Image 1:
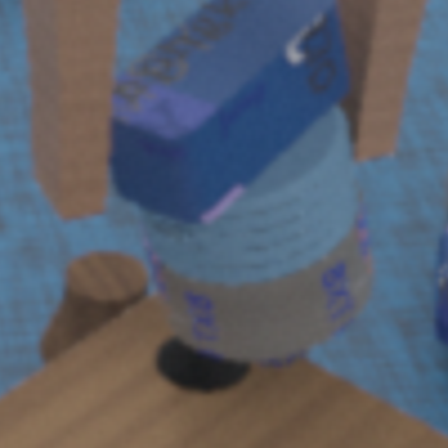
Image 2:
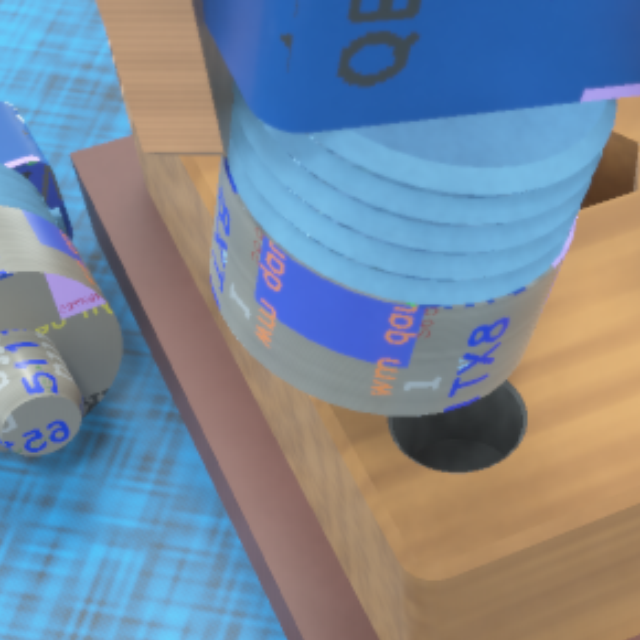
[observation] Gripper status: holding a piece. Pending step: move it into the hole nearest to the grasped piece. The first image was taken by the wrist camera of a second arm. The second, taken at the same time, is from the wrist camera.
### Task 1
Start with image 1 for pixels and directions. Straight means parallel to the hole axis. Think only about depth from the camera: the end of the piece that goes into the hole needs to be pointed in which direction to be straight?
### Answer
Toward the camera
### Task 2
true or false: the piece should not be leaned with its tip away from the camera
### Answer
true
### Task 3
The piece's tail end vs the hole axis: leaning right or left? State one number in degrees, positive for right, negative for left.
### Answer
-12.6
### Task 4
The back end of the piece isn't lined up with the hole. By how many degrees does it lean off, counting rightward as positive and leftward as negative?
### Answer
-12.6°
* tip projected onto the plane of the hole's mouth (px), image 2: (357, 389)
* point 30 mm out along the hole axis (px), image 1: (213, 189)
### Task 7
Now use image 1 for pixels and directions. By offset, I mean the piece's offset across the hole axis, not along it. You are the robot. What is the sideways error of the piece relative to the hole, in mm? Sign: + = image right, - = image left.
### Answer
+10.8 mm
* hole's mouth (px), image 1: (202, 361)
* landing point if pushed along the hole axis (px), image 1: (277, 360)
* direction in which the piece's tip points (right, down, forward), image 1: [0.21, 0.81, 0.55]
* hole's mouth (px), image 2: (457, 417)
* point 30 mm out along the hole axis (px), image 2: (455, 176)
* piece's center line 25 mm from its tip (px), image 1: (250, 210)
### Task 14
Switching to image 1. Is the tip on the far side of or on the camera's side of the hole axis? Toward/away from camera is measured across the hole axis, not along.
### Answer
far side
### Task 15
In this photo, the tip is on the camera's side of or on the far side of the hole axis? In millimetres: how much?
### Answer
1.8 mm to the far side
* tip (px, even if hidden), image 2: (355, 366)
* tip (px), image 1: (278, 341)
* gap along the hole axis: 3.4 mm
